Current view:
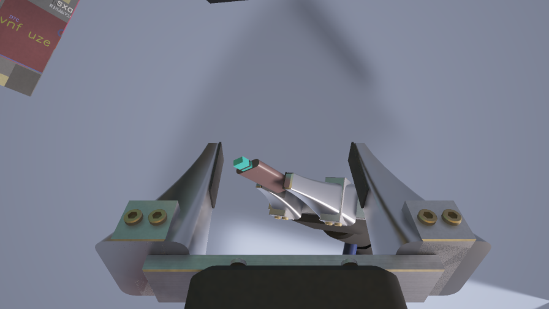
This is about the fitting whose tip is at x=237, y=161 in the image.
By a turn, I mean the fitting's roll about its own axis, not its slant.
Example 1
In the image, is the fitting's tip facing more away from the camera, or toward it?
toward
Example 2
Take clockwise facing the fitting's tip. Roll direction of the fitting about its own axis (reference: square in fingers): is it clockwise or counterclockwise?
counterclockwise
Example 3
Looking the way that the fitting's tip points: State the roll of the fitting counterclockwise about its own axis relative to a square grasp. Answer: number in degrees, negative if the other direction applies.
-22
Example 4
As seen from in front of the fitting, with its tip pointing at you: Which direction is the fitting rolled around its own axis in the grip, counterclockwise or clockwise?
counterclockwise
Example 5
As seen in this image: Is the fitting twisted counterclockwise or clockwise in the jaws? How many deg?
counterclockwise, 22°
